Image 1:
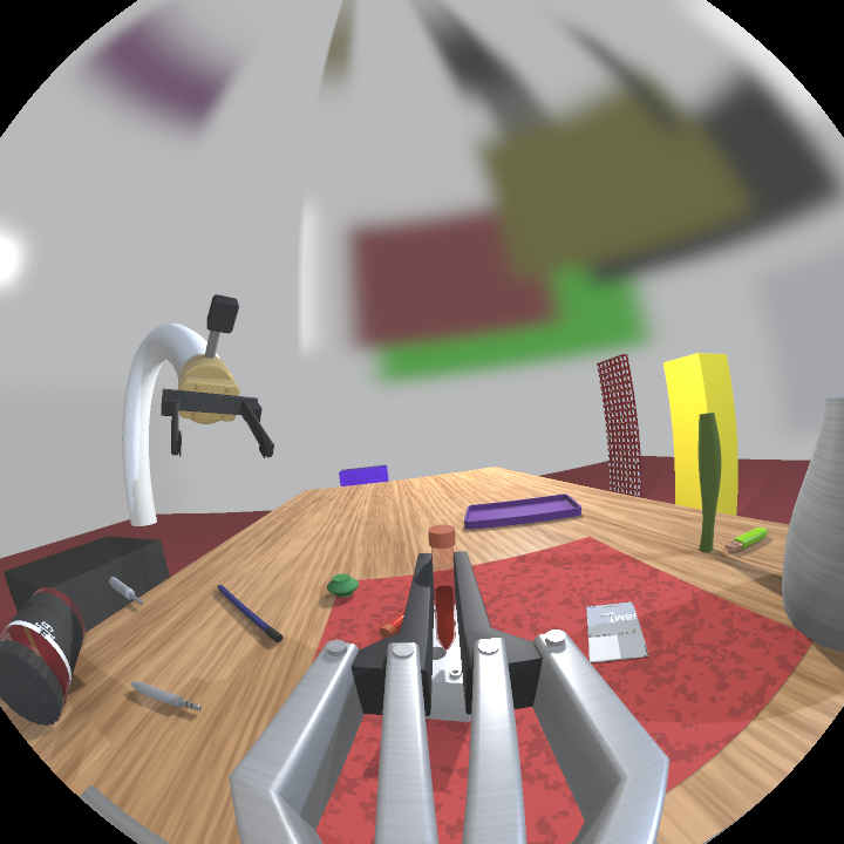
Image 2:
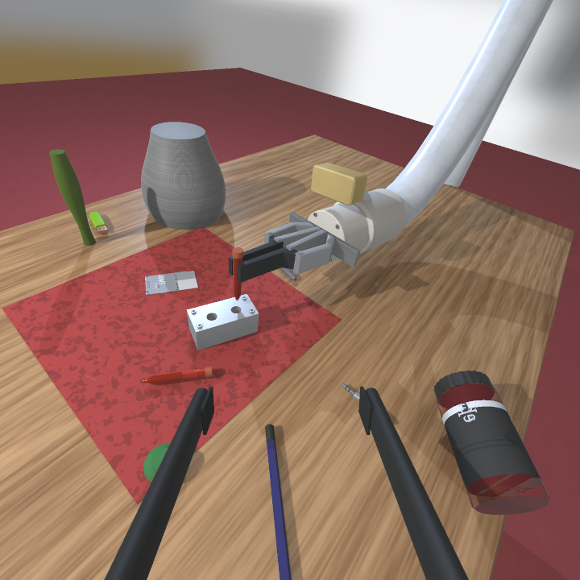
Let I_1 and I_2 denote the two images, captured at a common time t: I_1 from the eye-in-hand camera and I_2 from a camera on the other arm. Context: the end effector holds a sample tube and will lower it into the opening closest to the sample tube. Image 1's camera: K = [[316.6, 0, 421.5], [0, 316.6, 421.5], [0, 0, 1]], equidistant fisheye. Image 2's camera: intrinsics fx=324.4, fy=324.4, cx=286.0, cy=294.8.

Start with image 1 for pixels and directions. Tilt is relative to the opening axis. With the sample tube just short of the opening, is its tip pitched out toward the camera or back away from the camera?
Back away from the camera

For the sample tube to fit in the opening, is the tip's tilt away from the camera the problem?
Yes

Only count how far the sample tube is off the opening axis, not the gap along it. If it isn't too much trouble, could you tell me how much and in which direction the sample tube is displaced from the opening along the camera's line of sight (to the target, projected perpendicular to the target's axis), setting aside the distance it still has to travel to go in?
6 mm toward the camera

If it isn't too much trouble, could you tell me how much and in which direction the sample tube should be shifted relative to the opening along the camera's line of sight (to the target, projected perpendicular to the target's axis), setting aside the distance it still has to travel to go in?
6 mm away from the camera

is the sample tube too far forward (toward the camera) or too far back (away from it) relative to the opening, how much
too far forward, 6 mm

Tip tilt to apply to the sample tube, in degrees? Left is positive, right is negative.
-3°

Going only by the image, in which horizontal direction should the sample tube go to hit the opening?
Leftward
